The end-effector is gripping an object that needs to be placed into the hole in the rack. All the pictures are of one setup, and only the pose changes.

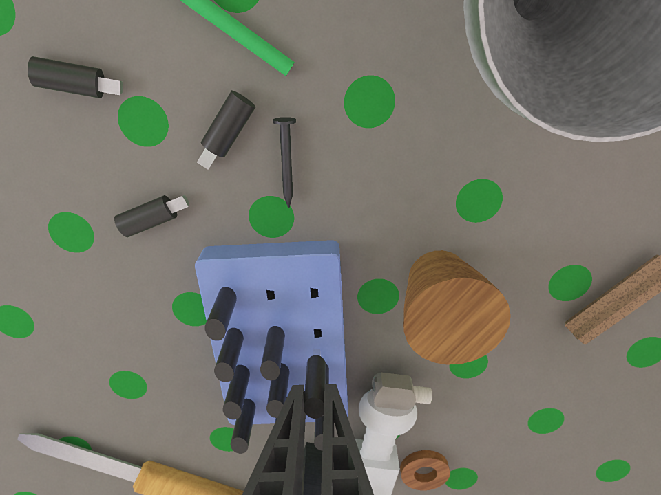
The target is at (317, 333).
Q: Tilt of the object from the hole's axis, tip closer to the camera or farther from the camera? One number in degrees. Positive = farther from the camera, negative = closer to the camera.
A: 0
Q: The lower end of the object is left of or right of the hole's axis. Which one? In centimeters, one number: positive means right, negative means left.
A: 0.00
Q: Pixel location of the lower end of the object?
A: (316, 352)
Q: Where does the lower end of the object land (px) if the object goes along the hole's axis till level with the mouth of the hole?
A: (317, 333)

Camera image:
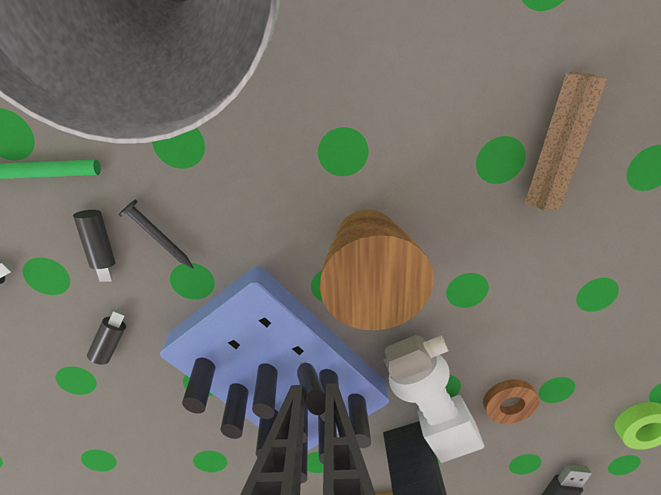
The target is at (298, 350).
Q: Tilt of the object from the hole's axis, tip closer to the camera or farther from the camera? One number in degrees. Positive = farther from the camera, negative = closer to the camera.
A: 19
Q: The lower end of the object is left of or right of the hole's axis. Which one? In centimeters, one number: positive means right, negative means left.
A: 0.24
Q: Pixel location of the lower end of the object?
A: (304, 366)
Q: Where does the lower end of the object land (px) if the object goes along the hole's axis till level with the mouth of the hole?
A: (304, 348)

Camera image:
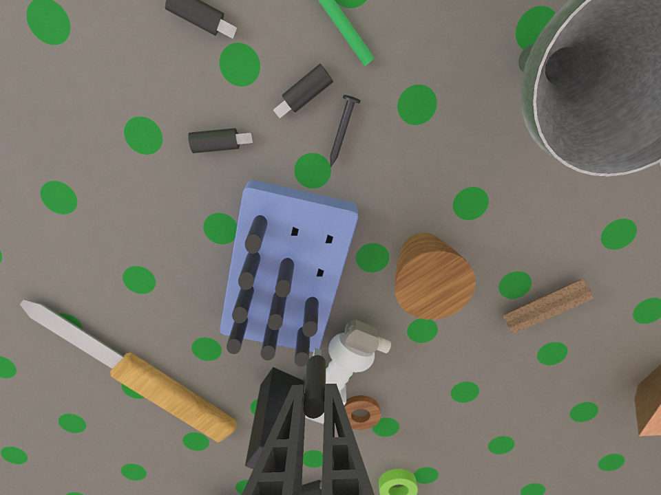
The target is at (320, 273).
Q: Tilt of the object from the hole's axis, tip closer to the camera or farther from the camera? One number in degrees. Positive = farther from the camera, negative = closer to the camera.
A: 0
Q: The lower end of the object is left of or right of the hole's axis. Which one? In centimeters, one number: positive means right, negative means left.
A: 0.00
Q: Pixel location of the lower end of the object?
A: (316, 352)
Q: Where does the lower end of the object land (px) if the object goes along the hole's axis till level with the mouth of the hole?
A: (320, 272)

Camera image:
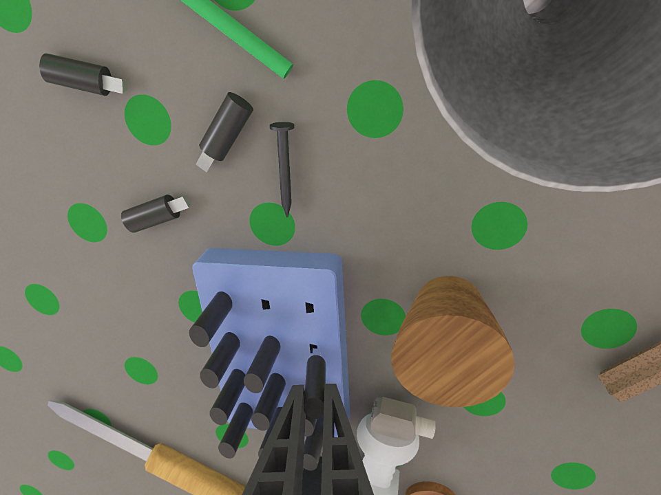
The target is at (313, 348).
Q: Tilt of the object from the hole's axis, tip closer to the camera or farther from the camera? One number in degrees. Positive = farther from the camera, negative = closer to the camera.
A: 5
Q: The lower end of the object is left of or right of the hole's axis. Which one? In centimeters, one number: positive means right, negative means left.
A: 0.16
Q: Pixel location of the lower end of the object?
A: (316, 352)
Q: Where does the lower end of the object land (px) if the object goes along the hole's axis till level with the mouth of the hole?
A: (317, 349)

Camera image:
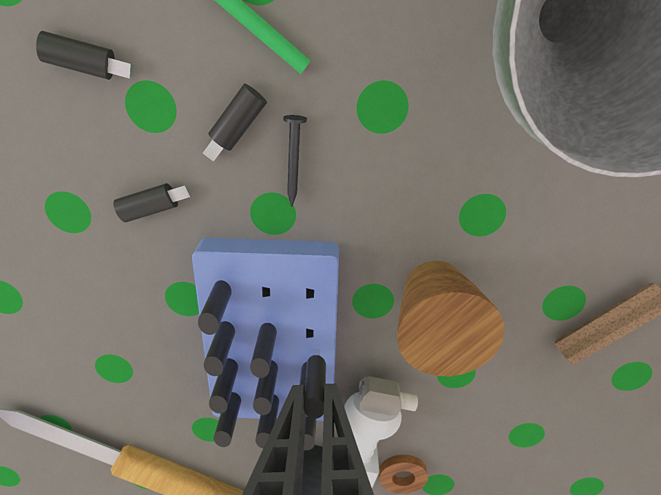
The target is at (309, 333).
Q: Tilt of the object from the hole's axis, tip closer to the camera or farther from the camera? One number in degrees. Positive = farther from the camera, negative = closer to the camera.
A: 1
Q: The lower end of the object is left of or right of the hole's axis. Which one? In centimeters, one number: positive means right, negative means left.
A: 0.33
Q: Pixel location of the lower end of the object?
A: (316, 352)
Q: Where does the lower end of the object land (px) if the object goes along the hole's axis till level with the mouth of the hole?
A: (318, 333)

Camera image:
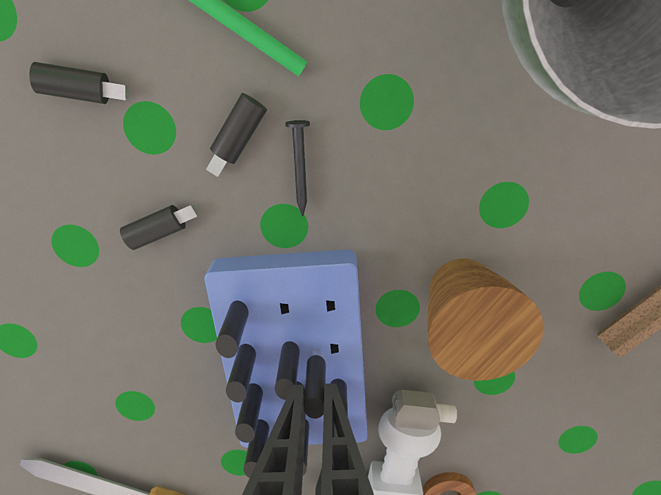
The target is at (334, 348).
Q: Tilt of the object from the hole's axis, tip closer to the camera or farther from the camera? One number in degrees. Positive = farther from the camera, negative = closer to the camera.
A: -2
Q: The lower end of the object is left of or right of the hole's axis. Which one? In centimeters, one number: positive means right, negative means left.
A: -0.66
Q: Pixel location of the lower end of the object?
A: (316, 352)
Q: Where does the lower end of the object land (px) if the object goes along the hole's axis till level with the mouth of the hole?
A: (316, 351)

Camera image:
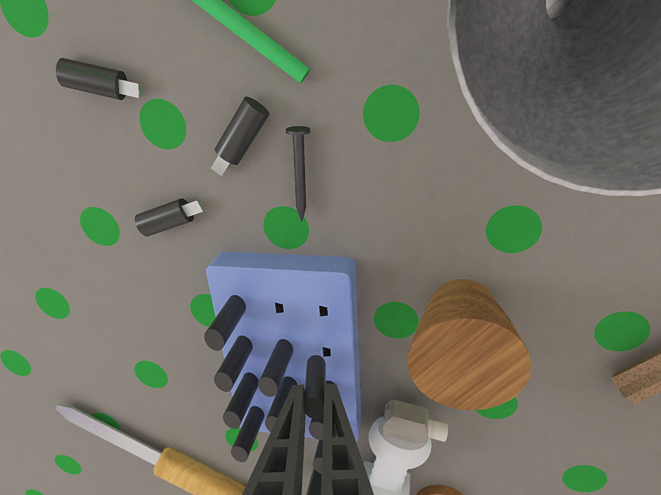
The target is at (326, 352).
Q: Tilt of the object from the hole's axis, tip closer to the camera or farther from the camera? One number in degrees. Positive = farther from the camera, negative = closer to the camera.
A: 4
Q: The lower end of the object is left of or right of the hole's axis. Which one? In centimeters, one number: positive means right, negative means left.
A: -0.35
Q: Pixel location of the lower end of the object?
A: (316, 352)
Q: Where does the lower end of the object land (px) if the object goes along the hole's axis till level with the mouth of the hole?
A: (318, 348)

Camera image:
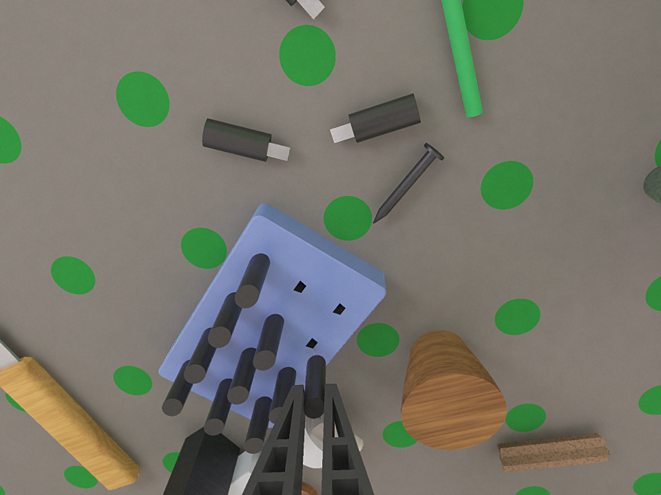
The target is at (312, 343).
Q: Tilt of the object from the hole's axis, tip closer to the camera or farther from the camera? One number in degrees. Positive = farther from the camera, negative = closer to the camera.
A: 0
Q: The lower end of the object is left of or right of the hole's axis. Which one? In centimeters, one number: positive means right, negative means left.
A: 0.22
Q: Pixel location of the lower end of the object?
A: (316, 352)
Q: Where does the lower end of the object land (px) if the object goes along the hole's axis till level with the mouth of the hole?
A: (317, 348)
